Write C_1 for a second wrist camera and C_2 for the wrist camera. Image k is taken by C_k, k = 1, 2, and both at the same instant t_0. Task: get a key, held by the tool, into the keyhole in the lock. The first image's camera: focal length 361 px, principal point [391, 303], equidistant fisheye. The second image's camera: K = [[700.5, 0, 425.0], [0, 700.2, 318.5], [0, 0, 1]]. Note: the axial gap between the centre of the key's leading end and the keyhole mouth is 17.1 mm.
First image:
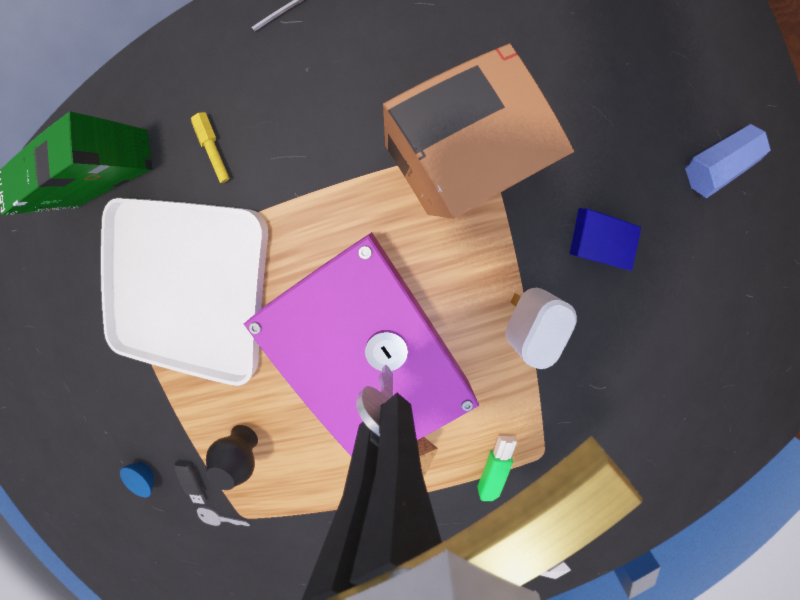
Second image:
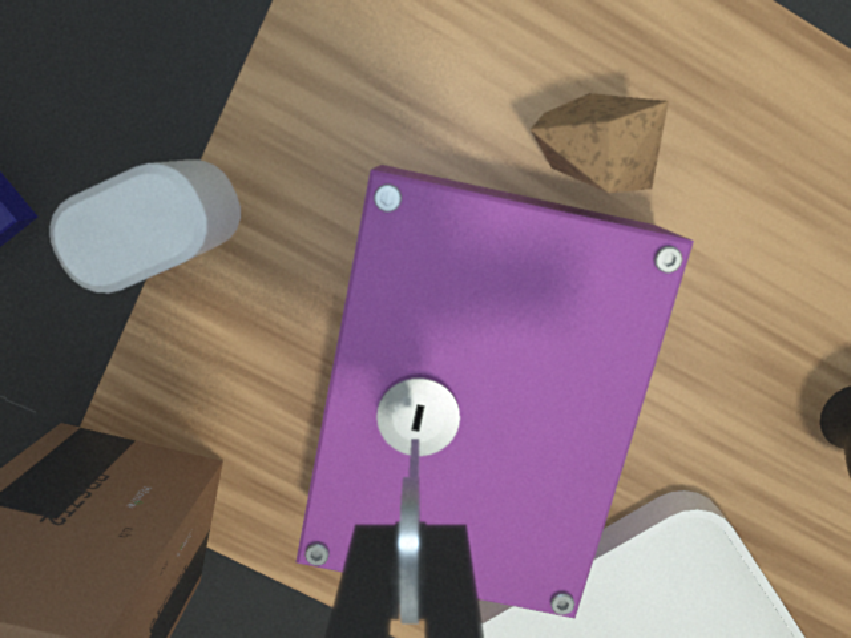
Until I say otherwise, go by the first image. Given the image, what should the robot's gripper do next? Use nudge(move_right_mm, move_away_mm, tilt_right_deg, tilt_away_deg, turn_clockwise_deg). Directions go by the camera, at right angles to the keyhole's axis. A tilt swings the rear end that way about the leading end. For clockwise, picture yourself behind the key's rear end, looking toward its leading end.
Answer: nudge(0.0, 0.0, 1, 0, 12)
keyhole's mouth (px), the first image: [386, 352]
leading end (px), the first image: [385, 367]
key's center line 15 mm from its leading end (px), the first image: [385, 382]
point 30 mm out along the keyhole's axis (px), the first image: [385, 380]
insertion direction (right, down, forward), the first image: [-0.01, -0.26, 0.97]
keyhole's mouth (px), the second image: [418, 418]
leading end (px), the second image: [415, 447]
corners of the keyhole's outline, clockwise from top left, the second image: [416, 403], [425, 405], [419, 432], [410, 430]
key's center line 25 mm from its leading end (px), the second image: [412, 503]
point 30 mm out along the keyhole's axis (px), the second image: [413, 473]
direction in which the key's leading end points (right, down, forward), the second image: [0.01, -0.26, 0.97]
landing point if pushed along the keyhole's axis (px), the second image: [418, 418]
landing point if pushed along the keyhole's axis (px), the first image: [386, 352]
